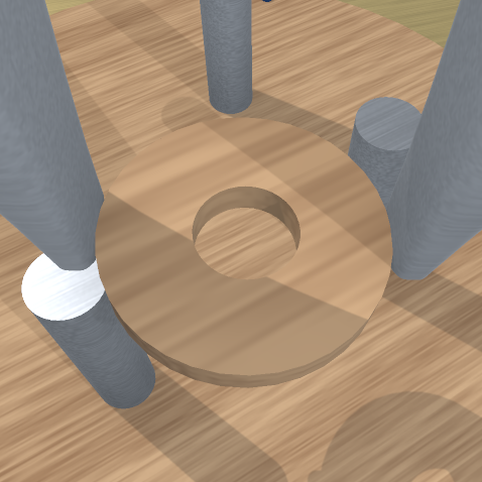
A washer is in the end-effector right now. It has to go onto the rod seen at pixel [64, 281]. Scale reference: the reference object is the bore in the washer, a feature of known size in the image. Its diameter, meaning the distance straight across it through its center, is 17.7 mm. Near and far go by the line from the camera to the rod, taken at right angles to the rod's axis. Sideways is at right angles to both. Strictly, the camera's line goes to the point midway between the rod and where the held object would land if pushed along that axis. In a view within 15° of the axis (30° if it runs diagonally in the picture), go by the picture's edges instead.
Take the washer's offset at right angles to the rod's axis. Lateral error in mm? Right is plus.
31.5 mm
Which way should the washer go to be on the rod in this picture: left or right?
left
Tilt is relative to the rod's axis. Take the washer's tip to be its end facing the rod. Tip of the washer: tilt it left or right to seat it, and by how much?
Right by 2°
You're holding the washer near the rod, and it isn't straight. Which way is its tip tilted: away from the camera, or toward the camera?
away
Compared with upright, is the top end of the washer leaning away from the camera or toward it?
toward
